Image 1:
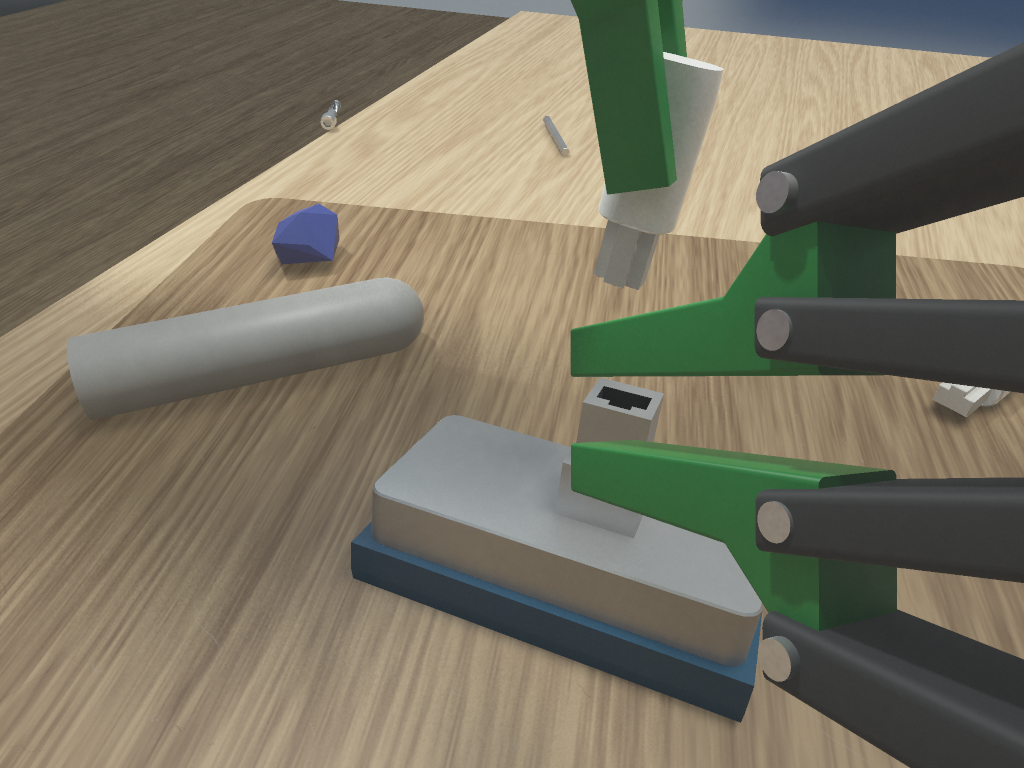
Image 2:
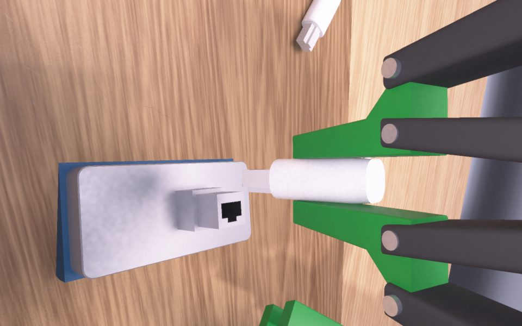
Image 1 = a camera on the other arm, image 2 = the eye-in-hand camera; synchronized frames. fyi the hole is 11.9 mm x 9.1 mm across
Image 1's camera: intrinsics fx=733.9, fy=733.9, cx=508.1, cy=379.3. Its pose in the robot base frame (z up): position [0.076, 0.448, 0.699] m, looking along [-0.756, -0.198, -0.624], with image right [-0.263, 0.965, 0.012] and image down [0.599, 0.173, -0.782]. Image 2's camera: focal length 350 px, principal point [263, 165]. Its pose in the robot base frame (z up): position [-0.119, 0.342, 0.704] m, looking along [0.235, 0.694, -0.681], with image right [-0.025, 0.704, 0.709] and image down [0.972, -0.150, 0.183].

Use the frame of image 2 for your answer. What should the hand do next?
Tilt the held part's back end 3° toward the top of the picture and 7° toward the viewer, pivoting on its tip. Shift the held part 13.6 mm toward the bottom of the picture and 10.3 mm away from the viewer. Then push it straight in.
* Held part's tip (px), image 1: [619, 278]
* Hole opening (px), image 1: [624, 397]
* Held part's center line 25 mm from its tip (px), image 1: [648, 178]
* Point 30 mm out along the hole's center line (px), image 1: [647, 276]
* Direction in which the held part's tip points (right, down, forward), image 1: [-0.19, 0.84, 0.51]
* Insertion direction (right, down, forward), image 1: [-0.10, 0.90, 0.43]
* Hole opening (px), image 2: [231, 209]
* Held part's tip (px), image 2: [251, 177]
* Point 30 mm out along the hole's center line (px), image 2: [280, 212]
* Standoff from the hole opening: 23.7 mm
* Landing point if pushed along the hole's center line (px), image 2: [214, 179]
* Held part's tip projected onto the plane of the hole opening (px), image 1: [603, 366]
